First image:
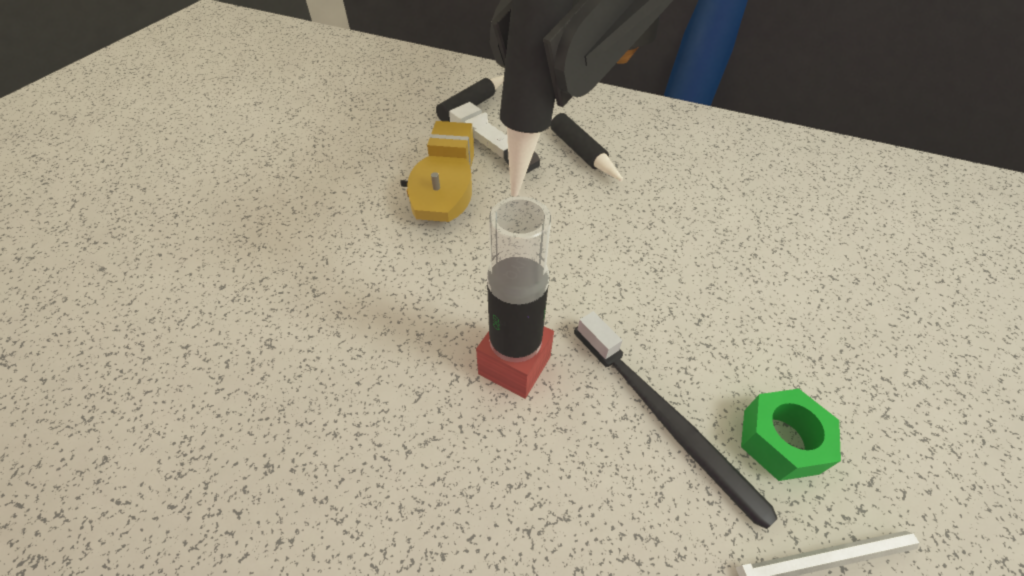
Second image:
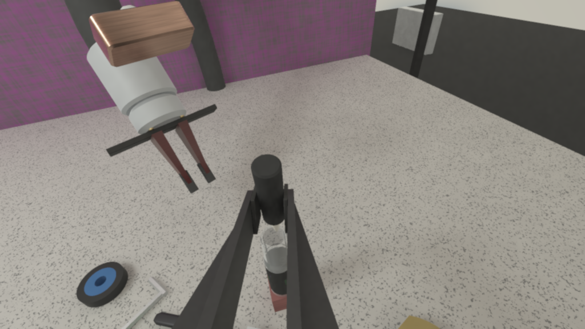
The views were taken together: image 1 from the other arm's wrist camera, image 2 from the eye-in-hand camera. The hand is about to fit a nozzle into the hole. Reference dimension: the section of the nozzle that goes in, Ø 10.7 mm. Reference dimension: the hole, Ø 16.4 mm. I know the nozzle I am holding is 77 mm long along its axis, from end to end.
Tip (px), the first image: (514, 195)
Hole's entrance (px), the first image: (520, 215)
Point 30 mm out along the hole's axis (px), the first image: (522, 137)
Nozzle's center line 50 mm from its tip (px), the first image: (539, 23)
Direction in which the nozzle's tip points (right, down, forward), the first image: [-0.12, 0.75, 0.65]
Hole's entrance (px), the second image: (273, 236)
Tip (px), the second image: (276, 230)
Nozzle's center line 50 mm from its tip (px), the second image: (270, 193)
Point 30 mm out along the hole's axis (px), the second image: (268, 209)
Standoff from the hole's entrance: 7.1 mm
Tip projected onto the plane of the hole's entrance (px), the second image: (277, 236)
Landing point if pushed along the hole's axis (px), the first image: (513, 211)
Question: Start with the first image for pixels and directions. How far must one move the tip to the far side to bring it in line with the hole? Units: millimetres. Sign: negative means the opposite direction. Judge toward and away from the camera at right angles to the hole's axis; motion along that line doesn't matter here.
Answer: -2.1
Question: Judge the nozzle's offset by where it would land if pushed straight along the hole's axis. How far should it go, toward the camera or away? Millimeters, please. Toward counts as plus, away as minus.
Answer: +2.1 mm
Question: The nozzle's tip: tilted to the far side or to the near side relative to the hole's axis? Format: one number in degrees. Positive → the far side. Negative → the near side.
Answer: -11
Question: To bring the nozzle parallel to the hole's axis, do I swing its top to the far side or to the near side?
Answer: Near side
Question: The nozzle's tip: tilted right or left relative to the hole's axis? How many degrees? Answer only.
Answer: Left, 6°
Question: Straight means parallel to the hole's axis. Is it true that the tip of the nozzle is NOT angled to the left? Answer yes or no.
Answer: no
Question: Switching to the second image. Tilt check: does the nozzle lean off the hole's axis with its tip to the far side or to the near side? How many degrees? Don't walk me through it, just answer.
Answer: Far side, 12°
